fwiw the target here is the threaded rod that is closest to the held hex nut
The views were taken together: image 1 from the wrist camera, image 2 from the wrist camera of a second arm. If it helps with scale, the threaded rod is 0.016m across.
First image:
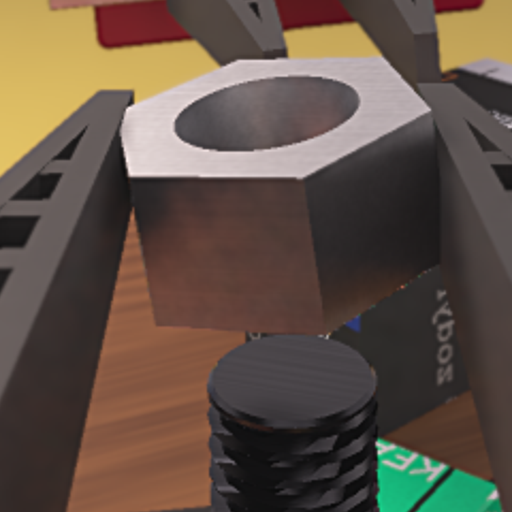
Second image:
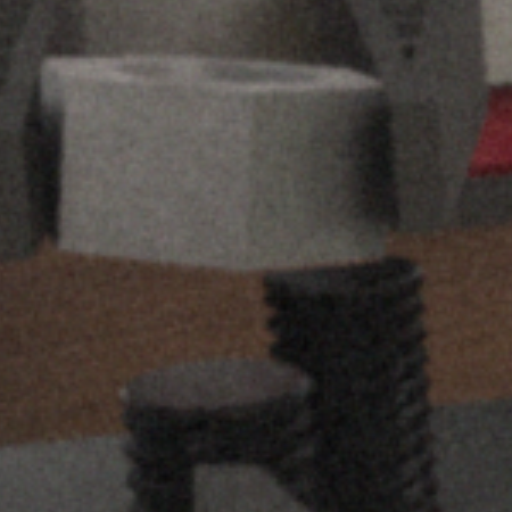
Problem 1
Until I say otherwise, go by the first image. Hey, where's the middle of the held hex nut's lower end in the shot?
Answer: [288, 253]

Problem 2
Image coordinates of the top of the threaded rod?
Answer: [292, 374]

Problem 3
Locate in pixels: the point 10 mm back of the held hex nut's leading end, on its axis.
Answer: [272, 149]

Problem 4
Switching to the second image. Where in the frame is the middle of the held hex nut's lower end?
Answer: [204, 241]

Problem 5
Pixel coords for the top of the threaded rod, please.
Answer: [214, 382]

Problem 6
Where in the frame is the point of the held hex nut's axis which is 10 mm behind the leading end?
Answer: [210, 117]

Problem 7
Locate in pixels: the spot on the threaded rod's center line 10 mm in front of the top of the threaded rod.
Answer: [204, 261]

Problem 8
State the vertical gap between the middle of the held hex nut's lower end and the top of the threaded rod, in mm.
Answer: 11.6

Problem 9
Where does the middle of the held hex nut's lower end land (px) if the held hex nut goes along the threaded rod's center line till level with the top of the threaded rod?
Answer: [215, 382]

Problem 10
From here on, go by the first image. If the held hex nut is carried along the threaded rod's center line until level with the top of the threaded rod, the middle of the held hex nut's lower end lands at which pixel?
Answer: [290, 374]

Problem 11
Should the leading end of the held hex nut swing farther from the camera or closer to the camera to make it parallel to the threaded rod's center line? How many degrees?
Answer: 3 deg closer

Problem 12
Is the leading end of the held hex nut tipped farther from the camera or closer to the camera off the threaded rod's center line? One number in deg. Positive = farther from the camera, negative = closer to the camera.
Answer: 3

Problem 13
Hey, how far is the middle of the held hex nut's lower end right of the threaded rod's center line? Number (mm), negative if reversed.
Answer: -0.1

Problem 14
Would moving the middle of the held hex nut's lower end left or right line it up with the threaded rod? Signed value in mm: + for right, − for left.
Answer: 0.1

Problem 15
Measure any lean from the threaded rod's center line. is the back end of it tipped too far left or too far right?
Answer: left

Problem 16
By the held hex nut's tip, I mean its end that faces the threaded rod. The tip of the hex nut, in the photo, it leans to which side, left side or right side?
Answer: right

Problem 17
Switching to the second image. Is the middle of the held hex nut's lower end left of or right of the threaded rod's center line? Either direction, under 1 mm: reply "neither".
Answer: neither

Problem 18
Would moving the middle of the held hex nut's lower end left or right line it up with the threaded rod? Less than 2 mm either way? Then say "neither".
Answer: neither

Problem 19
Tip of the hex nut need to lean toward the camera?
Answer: No

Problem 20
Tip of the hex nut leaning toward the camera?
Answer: Yes
